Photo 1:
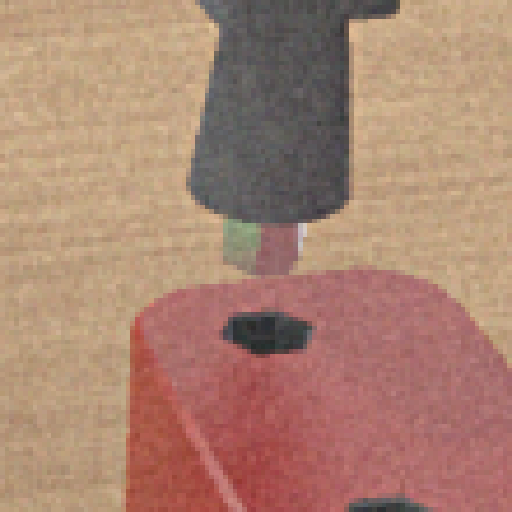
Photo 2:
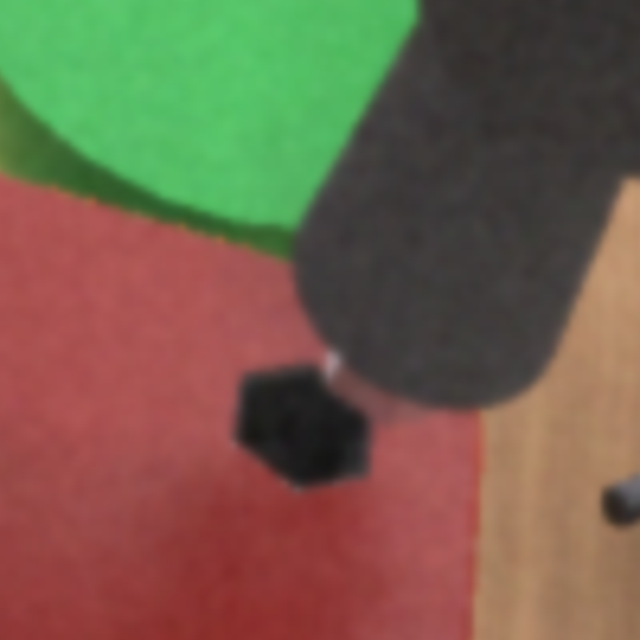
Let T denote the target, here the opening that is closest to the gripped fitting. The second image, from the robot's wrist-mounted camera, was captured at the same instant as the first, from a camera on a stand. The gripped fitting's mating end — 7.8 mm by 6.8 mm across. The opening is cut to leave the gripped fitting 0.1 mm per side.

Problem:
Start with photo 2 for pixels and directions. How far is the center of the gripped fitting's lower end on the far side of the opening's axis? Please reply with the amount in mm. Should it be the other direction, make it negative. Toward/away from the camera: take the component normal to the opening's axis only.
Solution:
1

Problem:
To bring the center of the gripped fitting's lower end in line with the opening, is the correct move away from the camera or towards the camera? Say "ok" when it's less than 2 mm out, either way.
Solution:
ok

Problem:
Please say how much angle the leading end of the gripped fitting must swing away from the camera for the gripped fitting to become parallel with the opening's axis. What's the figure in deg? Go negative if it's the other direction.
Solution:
-2

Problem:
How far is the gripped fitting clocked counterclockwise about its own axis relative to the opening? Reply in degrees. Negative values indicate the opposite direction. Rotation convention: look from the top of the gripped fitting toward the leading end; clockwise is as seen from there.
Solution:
2

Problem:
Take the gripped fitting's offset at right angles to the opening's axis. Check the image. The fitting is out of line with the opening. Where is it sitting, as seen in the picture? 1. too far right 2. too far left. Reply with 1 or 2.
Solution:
1

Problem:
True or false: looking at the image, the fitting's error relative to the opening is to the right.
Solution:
True

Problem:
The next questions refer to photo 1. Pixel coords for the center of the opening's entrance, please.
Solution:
(267, 332)

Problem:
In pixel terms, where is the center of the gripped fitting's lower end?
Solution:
(261, 257)

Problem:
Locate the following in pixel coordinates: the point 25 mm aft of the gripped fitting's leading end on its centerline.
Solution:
(287, 5)

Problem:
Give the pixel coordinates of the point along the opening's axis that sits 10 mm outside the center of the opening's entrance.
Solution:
(274, 235)

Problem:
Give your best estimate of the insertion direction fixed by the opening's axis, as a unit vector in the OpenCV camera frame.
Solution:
[0.03, 0.85, 0.52]

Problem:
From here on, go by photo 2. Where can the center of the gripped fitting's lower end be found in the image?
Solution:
(388, 372)

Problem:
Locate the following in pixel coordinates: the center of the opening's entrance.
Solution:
(305, 425)

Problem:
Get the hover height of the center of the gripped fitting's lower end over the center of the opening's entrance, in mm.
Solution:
6 mm

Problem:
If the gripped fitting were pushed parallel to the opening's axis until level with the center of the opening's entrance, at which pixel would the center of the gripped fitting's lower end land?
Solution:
(354, 437)

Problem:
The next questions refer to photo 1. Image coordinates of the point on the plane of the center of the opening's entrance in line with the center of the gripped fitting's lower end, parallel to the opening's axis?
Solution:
(257, 317)
